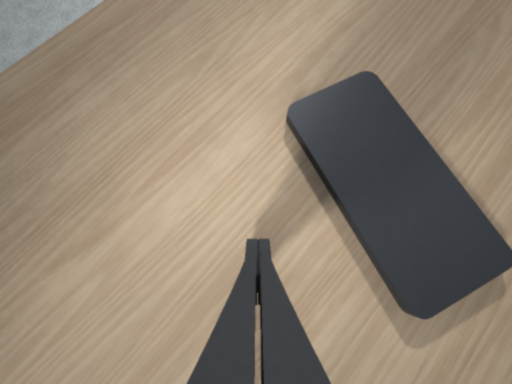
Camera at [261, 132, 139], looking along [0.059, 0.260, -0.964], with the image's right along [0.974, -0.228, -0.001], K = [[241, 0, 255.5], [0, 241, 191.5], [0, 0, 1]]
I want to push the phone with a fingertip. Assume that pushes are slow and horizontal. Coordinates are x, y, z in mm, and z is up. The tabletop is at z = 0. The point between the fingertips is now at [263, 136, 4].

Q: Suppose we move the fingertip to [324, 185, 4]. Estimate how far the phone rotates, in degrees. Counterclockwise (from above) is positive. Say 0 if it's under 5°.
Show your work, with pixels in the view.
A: The push goes from [257, 251] to [336, 146].
In the view, it goes mostly up.
The center of mass is at [387, 179].
The push's line passes left of the center of mass.
Pushing up, left of the center of mass, turns it clockwise.
Answer: -19
